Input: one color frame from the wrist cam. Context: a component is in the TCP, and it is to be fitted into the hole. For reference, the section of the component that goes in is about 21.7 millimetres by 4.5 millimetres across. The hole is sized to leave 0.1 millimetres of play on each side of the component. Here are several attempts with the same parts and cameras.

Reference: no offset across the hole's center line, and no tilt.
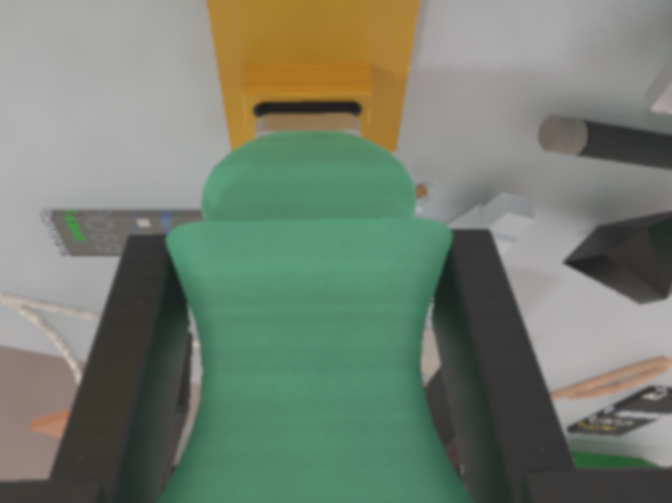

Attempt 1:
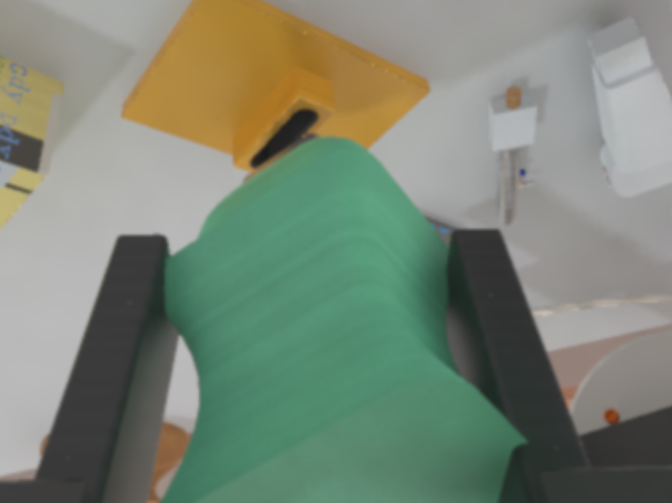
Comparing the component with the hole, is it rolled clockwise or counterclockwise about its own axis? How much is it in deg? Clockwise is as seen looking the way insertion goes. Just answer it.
Clockwise, 23°

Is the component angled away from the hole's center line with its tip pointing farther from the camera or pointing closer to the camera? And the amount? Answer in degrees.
Farther, 16°
